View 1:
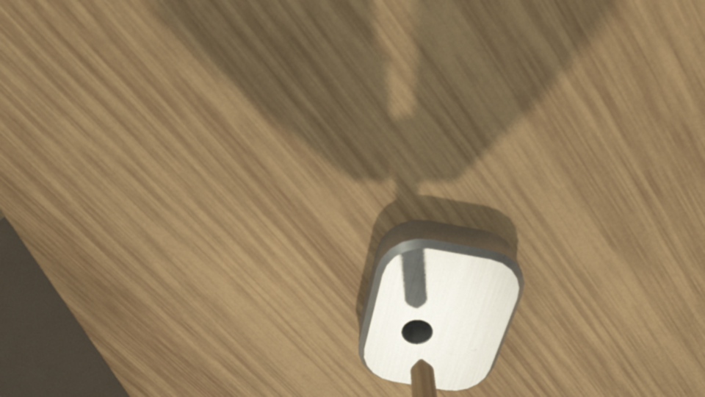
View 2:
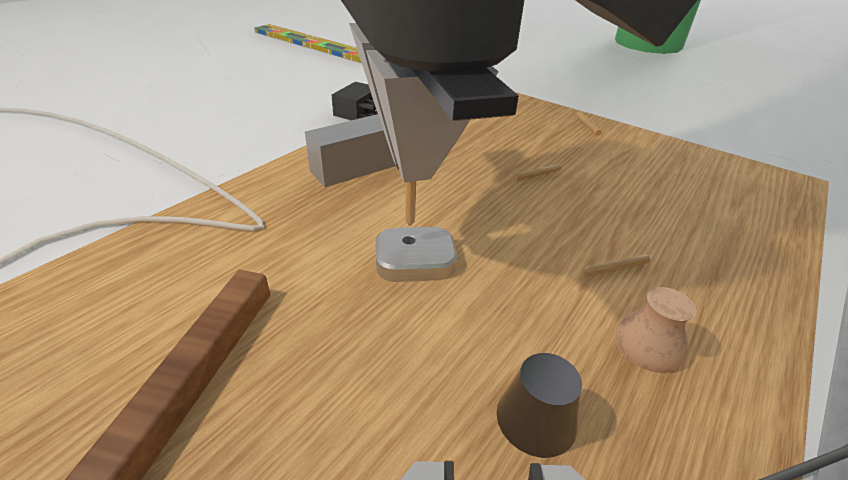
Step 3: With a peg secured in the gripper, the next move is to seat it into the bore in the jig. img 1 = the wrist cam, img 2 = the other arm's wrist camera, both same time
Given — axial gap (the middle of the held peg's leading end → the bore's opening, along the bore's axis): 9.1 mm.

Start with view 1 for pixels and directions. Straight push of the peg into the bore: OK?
Yes. It's lined up and straight, so slide it straight in.
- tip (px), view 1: (421, 361)
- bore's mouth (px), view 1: (417, 332)
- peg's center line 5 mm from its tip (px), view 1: (422, 379)
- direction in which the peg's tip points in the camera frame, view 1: [0.04, -0.45, 0.89]
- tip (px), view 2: (410, 225)
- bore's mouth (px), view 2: (409, 240)
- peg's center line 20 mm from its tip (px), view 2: (410, 189)
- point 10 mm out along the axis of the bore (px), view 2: (409, 223)
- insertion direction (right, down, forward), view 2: [-0.04, 0.78, 0.62]
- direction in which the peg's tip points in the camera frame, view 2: [-0.04, 0.78, 0.62]
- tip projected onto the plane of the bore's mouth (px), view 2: (409, 240)
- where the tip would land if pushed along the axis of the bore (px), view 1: (418, 331)
